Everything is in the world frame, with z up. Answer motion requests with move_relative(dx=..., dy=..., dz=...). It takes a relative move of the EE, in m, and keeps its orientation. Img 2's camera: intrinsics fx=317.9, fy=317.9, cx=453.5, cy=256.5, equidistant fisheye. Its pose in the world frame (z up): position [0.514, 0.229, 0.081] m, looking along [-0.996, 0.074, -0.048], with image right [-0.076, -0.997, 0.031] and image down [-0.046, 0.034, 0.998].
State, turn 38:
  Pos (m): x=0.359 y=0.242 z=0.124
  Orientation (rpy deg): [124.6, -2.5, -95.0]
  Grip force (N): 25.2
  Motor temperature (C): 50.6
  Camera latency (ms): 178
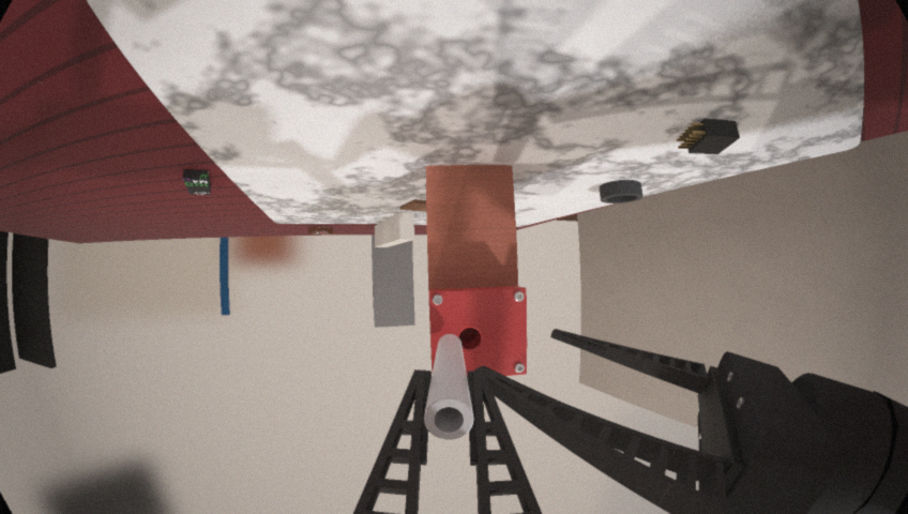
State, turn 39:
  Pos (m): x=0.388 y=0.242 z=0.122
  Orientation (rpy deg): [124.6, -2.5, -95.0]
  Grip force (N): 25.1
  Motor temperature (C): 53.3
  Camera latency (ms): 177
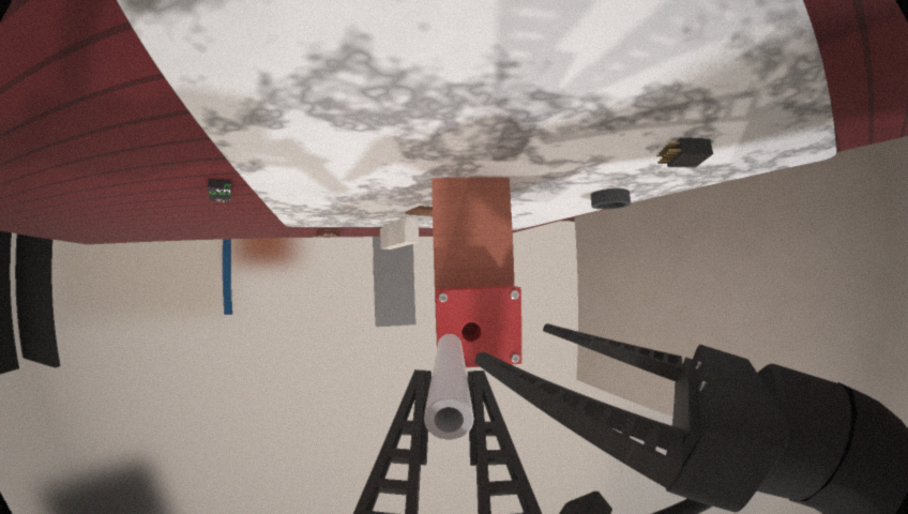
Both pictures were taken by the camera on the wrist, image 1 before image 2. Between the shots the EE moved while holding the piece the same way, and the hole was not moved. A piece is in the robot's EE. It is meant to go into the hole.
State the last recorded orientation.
[124.6, -2.5, -95.0]
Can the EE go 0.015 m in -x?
move_relative(dx=-0.015, dy=0.000, dz=0.000)
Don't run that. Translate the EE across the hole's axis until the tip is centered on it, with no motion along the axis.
move_relative(dx=-0.002, dy=-0.017, dz=0.000)
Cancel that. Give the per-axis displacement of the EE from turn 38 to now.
x=0.029 y=0.000 z=-0.002
